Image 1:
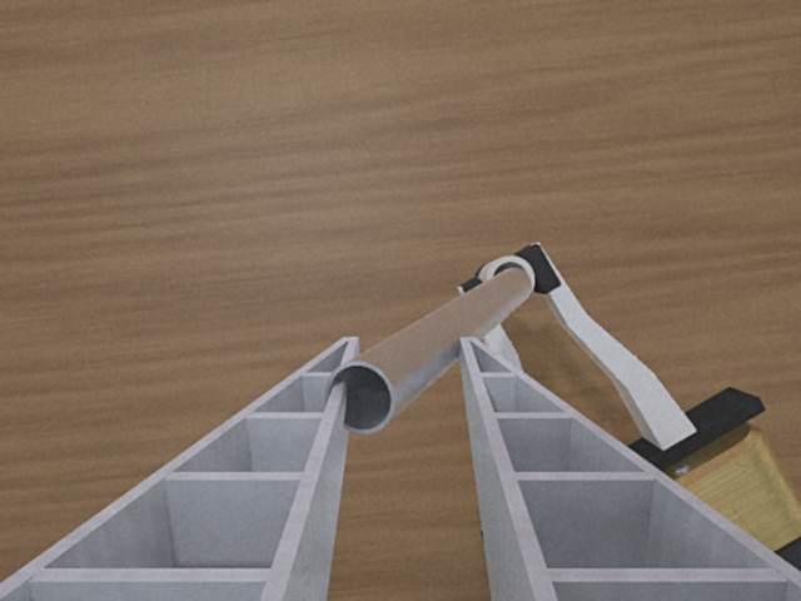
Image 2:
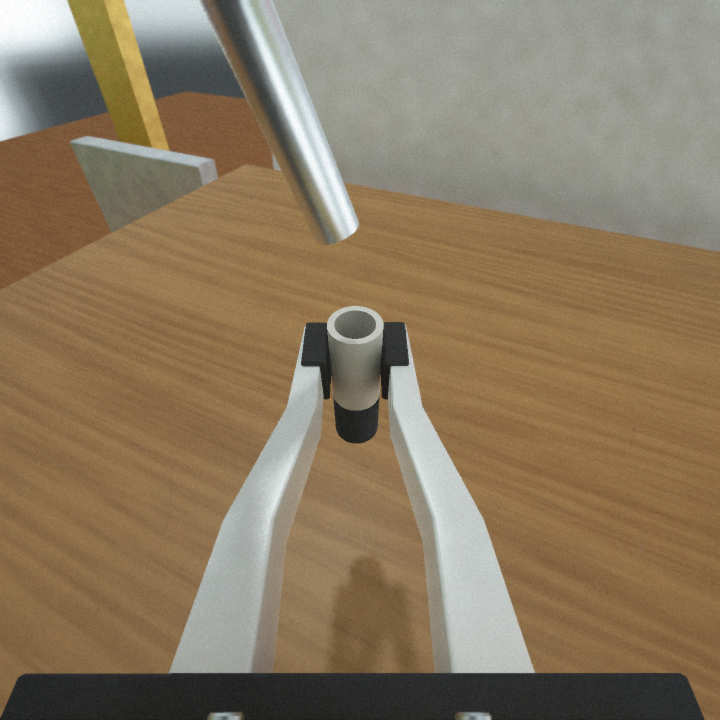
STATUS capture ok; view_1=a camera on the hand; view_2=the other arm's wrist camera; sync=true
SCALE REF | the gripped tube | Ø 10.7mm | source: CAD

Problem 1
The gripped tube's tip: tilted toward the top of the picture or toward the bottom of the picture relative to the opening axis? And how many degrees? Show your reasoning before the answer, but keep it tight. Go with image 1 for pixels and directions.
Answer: Tip at (513, 285)
50 mm back along its center line: (474, 314)
If it were straight, that would be at (544, 282)
The difference has a component of 31.6 px toward the bottom of the picture
At about 4.38 px/mm, that's 31.6 / 4.38 = 7.2 mm
Its tail end leans asin(7.2 / 50) = 8° that way, so its tip points toward the top of the picture
Answer: 8° up
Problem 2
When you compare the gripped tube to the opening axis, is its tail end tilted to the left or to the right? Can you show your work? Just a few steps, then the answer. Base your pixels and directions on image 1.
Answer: Tip at (513, 285)
50 mm back along its center line: (474, 314)
If it were straight, that would be at (544, 282)
The difference has a component of 68.2 px to the left
At about 4.38 px/mm, that's 68.2 / 4.38 = 15.6 mm
Its tail end leans asin(15.6 / 50) = 18° that way, so its tip points to the right
Answer: left
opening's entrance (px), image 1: (510, 279)
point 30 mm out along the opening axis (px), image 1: (524, 277)
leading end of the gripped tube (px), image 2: (336, 231)
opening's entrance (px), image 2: (355, 324)
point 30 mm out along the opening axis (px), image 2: (353, 226)
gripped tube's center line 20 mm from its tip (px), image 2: (297, 141)
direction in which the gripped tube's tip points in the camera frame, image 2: [0.34, 0.66, 0.66]
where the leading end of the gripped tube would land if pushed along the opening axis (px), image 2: (341, 325)
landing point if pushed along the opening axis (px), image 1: (501, 287)
